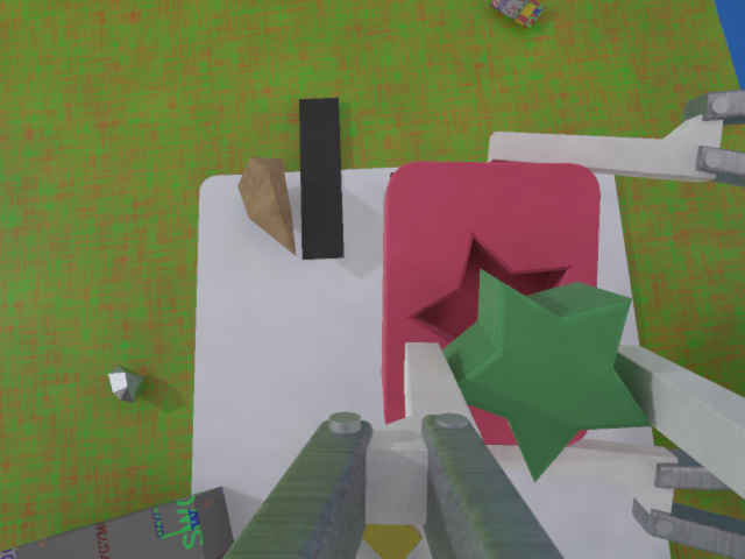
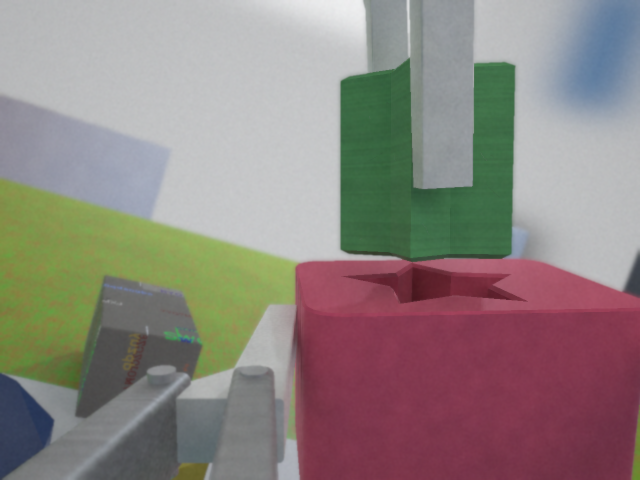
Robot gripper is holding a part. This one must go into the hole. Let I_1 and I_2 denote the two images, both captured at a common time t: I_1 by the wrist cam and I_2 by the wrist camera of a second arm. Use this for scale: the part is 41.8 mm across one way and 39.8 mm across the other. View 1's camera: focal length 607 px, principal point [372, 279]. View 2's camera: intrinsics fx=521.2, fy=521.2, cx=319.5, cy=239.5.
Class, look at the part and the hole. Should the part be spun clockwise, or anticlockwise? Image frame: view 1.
clockwise
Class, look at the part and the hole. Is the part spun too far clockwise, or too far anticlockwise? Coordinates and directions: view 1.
anticlockwise
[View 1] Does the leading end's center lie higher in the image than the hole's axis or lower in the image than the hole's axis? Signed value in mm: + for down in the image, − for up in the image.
4.6
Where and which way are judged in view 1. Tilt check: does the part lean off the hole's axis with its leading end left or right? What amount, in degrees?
Right, 5.0°
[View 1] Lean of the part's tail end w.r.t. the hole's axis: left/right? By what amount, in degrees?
Left, 5.0°
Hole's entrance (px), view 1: [497, 318]
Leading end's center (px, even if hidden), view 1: [517, 339]
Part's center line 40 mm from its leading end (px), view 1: [547, 372]
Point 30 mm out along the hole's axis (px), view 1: [524, 335]
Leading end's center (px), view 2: [425, 254]
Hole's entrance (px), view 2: [436, 281]
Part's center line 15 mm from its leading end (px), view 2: [425, 196]
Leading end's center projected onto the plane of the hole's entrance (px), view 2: [424, 285]
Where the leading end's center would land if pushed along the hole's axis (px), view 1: [511, 334]
